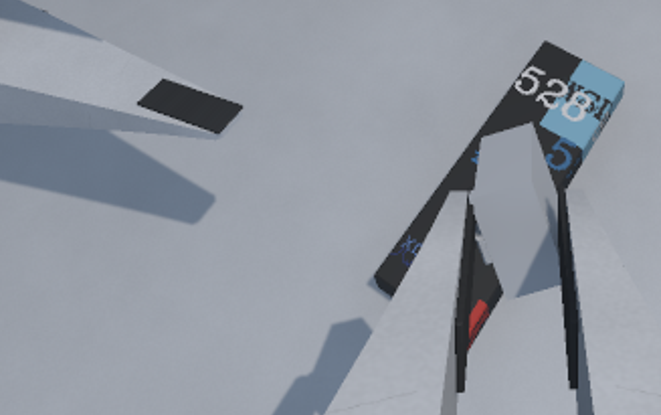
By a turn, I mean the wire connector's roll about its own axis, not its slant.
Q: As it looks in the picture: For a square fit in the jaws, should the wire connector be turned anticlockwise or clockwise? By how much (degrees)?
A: Clockwise, 18°
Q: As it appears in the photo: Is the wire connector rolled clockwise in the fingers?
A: No
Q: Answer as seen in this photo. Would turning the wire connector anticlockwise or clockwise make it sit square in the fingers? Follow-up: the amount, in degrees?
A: Clockwise, 18°
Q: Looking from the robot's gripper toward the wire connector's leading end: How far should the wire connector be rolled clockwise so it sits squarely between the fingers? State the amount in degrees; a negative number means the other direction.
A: 18
